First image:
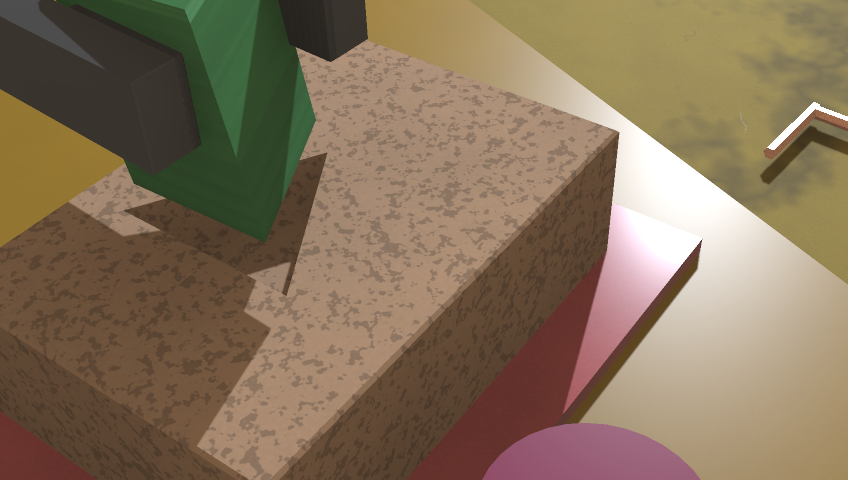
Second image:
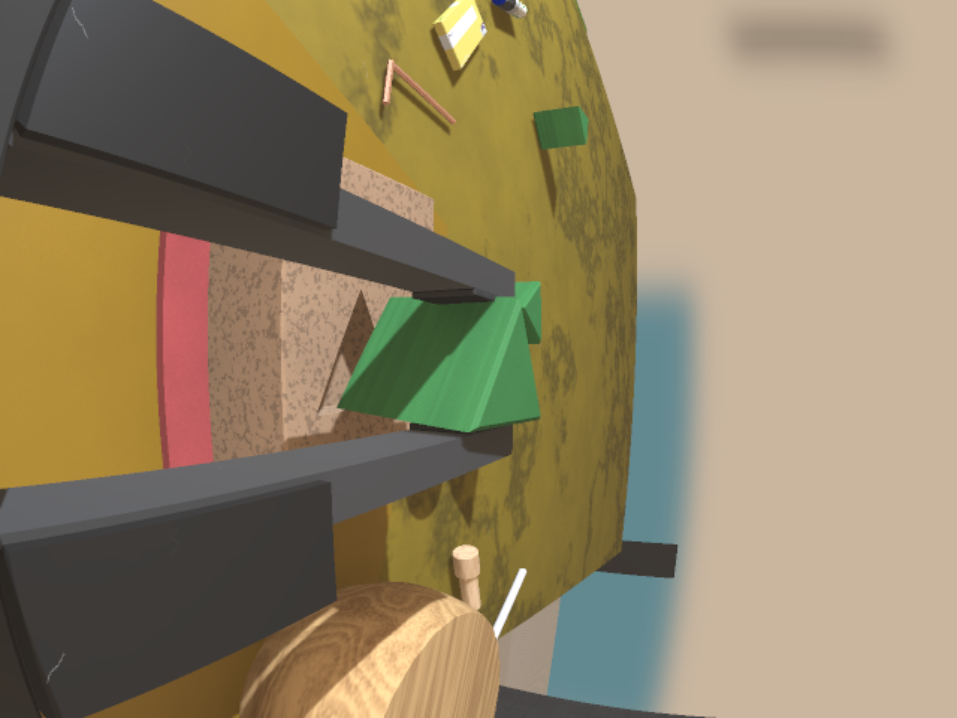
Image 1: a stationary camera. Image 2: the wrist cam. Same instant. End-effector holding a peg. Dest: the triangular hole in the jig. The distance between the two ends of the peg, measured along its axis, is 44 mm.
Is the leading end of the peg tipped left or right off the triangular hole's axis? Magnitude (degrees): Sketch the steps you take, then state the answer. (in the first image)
Leading end at (240, 184)
30 mm back along its center line: (189, 39)
If it were straight, that would be at (213, 40)
The difference has a component of 23.4 px left
At about 6.21 px/mm, that's 23.4 / 6.21 = 3.8 mm
Its tail end leans asin(3.8 / 30) = 7° that way, so its leading end points right
Final answer: Right, 7°

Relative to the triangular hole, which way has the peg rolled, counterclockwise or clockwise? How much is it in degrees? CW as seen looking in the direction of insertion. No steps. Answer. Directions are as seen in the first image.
Clockwise, 3°

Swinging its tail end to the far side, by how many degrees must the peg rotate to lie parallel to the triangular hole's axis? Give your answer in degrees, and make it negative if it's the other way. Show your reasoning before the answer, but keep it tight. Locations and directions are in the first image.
Leading end at (240, 184)
30 mm back along its center line: (189, 39)
If it were straight, that would be at (213, 40)
The difference has a component of 5.7 px to the far side
At about 3.1 px/mm, that's 5.7 / 3.1 = 1.8 mm
Its tail end leans asin(1.8 / 30) = 3° that way, so its leading end points to the near side
Final answer: -3

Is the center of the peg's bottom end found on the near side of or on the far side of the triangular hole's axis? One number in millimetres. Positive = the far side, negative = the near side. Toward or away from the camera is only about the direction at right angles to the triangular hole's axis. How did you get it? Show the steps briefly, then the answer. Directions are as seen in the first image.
The first image: leading end at (240, 184), triangular hole at (246, 215)
The second image: leading end at (381, 368), triangular hole at (361, 368)
Let g be the gap along the axis, d the offset away from the first image's camera, and s the offset to the right in the first image
s ≈ -0.1 mm
In the first image it looks 5.8 mm out along the axis: 0.78 g + 0.63 d = 5.8
In the second image it looks 5.8 mm out along the axis: 0.79 g - 0.49 d + 0.37 s = 5.8
Solving: g = 7.4 mm, d = 0.0 mm
Final answer: 0.0
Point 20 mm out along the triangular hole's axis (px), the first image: (229, 127)
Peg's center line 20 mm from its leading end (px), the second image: (437, 374)
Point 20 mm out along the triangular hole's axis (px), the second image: (418, 369)
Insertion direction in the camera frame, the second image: [-0.91, 0.00, 0.41]
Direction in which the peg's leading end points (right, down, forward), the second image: [-0.85, -0.06, 0.52]
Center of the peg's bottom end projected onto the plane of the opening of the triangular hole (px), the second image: (361, 368)
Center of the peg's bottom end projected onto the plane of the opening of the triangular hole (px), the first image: (245, 215)
